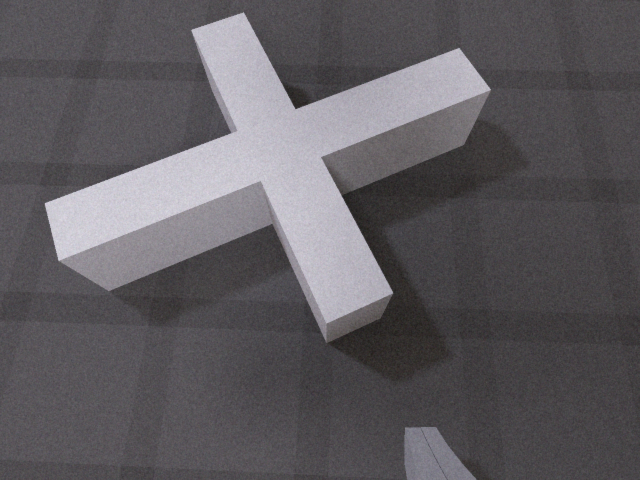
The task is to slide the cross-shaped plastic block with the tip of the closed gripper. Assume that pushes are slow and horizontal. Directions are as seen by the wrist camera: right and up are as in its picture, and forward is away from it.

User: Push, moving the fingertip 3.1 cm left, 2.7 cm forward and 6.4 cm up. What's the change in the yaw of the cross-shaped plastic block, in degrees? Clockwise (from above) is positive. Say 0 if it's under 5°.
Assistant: 0
